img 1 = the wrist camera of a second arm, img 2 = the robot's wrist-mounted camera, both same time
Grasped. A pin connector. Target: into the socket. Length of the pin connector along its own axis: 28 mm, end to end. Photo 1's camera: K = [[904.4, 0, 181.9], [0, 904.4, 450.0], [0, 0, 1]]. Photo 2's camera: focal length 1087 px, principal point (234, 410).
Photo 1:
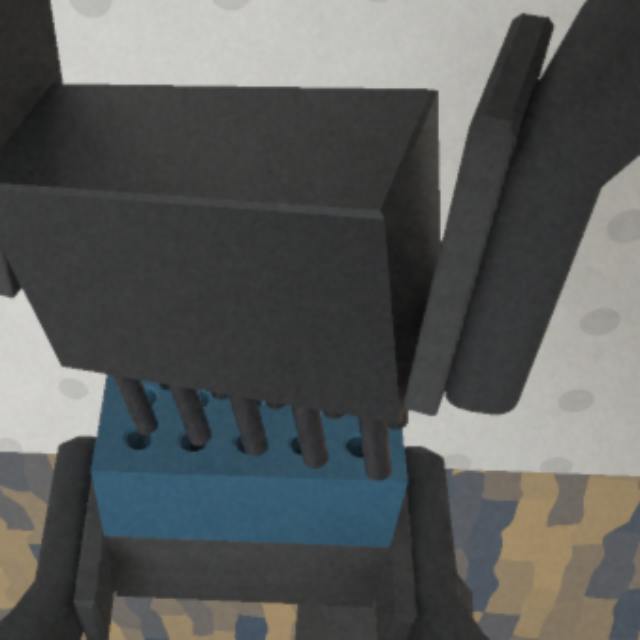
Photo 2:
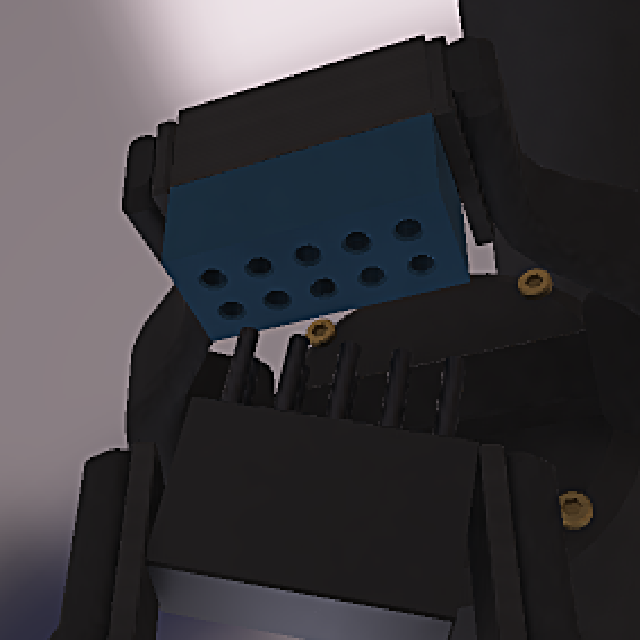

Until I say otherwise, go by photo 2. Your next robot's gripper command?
Swing the pin connector's rear end 11° to the right and 4° toward the viewer, pivoting on its leading end. Twist it 19° anticlockwise, as seen from its rear end. Shift the pin connector 3 mm to the left and 5 mm toward the viewer. Then guide it straight in.
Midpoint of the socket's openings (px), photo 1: (249, 419)
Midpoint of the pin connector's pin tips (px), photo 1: (266, 423)
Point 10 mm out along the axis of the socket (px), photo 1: (251, 345)
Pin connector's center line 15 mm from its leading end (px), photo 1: (232, 291)
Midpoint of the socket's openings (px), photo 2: (316, 272)
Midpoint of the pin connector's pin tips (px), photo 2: (350, 361)
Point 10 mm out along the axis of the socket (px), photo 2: (316, 349)
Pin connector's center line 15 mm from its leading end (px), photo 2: (322, 491)
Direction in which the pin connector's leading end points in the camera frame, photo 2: [0.22, -0.83, 0.51]
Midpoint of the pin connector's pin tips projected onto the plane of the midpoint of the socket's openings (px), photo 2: (348, 307)
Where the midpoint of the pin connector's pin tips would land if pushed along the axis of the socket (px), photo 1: (264, 473)
